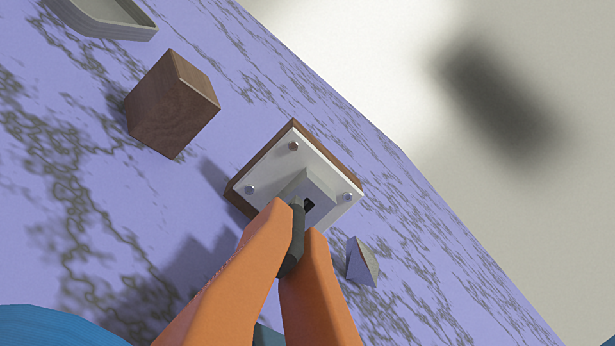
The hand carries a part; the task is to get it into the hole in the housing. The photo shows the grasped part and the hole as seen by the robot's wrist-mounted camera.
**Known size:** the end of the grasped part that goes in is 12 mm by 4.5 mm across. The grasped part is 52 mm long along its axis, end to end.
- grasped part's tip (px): (290, 207)
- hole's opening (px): (301, 210)
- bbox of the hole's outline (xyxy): [286, 197, 315, 224]
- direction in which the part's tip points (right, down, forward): [0.01, -0.30, 0.95]
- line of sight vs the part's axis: 21.2 degrees
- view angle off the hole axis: 23.1 degrees
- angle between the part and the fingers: 2.4 degrees
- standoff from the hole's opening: 9.9 mm
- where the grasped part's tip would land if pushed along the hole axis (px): (290, 198)
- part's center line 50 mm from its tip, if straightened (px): (288, 266)

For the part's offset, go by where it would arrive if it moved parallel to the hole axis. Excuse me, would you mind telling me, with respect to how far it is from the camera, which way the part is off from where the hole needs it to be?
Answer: Too near the camera

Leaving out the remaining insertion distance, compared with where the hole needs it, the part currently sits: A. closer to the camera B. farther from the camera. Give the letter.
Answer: A

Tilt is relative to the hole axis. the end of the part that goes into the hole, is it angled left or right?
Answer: right

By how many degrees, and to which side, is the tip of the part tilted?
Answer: 1.7° to the right

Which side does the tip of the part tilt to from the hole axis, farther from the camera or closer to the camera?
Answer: farther

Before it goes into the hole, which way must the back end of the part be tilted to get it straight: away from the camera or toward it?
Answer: The back end must be tilted 1.6° away from the camera.

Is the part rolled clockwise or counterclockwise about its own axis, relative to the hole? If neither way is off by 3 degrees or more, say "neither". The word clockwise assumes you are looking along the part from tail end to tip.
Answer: neither
